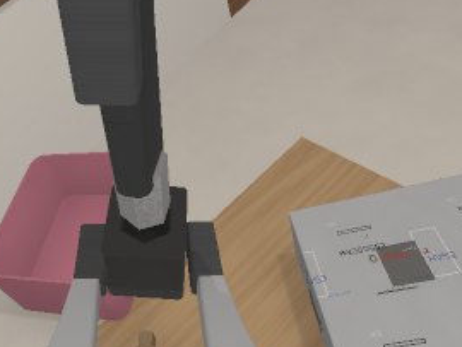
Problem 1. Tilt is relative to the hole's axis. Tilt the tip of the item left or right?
Left
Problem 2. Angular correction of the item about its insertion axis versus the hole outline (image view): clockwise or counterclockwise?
counterclockwise
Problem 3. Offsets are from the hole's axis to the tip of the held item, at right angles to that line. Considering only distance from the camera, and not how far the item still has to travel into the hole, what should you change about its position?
Move it farther from the camera
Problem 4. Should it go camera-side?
No.
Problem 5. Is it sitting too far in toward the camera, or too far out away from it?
Too far in toward the camera
